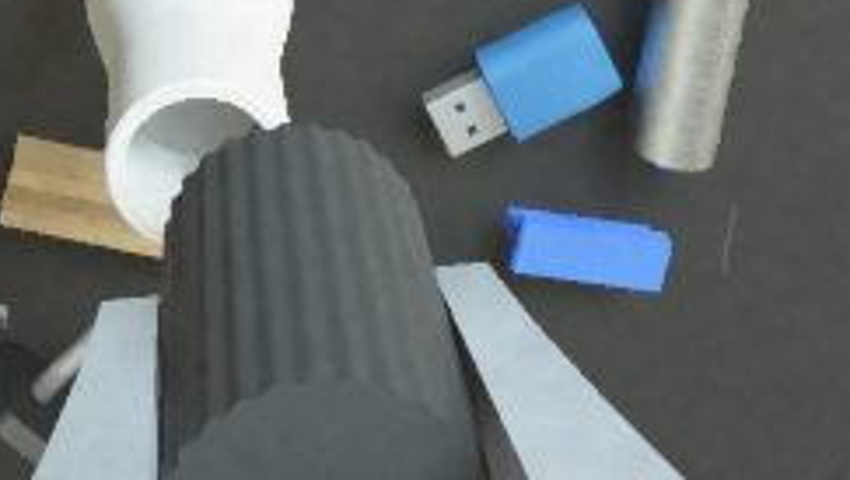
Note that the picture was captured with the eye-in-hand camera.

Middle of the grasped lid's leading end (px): (292,241)
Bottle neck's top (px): (200,169)
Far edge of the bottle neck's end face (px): (209,254)
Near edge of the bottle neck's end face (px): (189,82)
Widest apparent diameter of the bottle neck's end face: 190 px
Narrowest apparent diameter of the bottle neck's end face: 173 px
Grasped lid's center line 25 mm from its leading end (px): (317,452)
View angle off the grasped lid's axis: 34 deg
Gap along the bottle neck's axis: 13 mm
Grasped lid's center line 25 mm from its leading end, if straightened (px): (326,452)
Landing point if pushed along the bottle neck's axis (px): (279,160)

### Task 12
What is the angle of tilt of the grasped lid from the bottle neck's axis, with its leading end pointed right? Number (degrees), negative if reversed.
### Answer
1

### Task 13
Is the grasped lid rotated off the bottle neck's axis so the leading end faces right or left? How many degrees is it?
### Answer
Right, 1 deg
